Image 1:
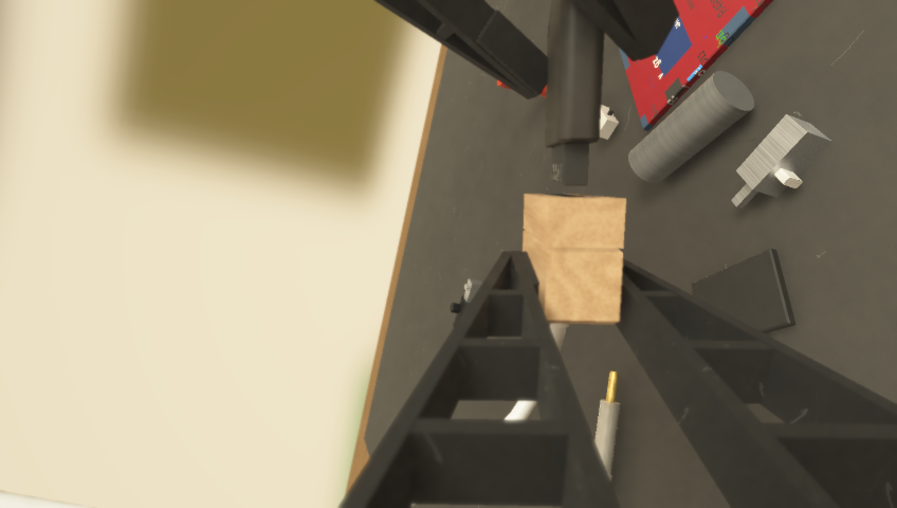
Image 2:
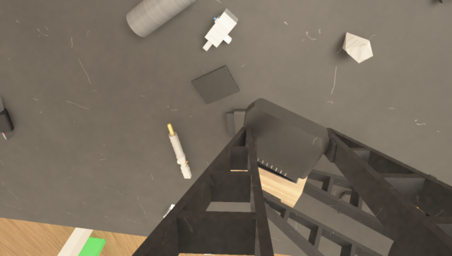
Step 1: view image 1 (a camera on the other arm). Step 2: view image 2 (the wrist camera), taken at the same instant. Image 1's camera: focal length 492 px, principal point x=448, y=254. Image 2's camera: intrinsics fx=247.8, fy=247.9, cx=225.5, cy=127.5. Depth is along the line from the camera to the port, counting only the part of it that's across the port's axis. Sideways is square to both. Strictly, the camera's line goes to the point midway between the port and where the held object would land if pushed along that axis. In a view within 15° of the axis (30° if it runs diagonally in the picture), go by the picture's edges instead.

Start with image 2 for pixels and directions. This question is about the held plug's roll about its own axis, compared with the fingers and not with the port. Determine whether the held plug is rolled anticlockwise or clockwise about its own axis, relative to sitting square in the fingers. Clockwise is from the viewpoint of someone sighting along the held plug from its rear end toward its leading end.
Clockwise
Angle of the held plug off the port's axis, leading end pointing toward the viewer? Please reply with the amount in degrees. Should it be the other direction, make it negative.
-1
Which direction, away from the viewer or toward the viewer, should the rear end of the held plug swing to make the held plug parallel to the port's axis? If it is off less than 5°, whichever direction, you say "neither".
neither
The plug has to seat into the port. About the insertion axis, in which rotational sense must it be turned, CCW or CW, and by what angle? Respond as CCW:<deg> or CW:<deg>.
CCW:5
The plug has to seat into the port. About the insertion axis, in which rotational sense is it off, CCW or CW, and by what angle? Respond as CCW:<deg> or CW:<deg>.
CW:5
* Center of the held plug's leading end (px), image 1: x=566, y=182
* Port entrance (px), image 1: x=565, y=195
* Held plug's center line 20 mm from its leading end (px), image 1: x=569, y=89
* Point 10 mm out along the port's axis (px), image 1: x=567, y=150
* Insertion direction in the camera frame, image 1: [-0.01, 0.99, 0.14]
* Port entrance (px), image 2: x=269, y=167
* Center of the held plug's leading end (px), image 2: x=270, y=164
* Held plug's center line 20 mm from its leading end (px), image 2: x=277, y=145
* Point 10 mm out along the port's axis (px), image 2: x=272, y=158
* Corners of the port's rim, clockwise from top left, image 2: x=245, y=152, x=298, y=175, x=295, y=182, x=241, y=159
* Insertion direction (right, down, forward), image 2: [-0.01, 0.61, 0.79]
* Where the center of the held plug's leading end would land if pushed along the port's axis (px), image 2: x=269, y=167
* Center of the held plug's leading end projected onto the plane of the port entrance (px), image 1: x=565, y=195
